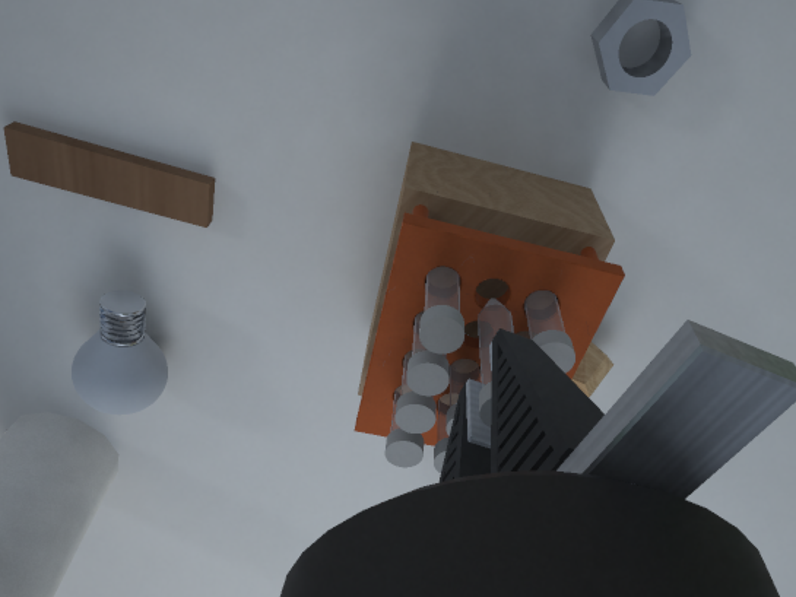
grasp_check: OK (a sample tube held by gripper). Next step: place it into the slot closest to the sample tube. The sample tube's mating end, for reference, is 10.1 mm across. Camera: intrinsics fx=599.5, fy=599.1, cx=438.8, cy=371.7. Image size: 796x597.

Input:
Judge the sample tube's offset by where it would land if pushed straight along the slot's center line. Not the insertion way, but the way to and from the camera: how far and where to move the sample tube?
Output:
2 mm closer to the camera
